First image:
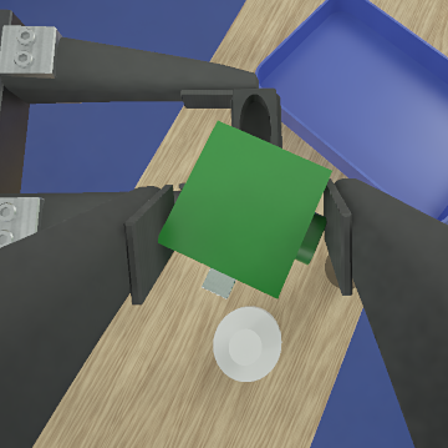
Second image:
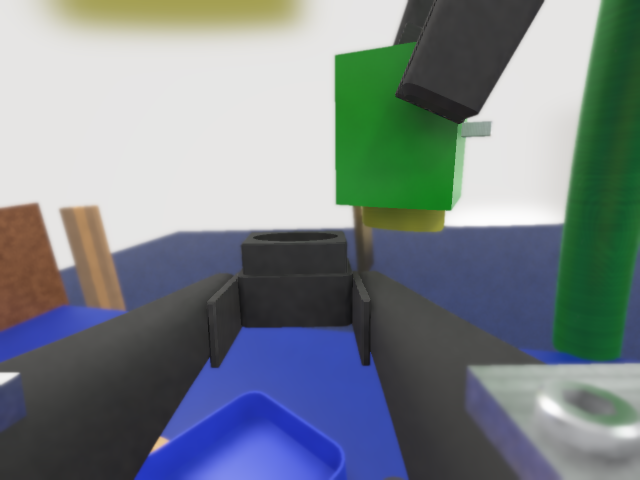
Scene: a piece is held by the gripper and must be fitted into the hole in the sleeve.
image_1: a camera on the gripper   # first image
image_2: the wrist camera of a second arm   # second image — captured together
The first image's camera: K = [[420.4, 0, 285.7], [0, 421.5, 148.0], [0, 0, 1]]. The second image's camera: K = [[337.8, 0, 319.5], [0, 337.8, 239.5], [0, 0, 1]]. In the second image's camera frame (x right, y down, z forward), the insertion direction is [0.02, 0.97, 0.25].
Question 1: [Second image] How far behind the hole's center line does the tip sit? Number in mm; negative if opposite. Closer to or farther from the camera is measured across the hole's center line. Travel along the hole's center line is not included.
2
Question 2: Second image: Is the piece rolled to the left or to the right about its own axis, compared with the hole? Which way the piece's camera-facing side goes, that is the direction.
left
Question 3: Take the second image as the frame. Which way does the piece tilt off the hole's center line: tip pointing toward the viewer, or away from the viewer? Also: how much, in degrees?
0 degrees
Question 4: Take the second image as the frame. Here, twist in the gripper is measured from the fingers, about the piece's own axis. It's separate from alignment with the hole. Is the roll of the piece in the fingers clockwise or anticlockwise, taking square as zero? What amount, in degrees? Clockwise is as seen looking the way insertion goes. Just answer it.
26 degrees clockwise
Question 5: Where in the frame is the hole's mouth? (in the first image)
[255, 128]
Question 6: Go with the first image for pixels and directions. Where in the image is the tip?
[257, 220]
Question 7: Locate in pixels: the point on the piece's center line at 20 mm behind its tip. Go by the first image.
[253, 214]
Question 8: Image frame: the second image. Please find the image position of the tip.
[401, 227]
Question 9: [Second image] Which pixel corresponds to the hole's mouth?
[295, 236]
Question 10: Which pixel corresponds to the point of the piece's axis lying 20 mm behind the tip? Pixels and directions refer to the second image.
[404, 155]
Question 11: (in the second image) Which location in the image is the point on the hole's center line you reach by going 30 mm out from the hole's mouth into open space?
[291, 126]
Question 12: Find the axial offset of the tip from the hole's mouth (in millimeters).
2
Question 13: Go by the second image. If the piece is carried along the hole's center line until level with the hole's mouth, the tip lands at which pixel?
[400, 234]
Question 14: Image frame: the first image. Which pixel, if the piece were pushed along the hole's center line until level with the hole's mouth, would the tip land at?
[257, 220]
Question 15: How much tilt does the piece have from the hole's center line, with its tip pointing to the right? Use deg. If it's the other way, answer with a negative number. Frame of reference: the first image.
0
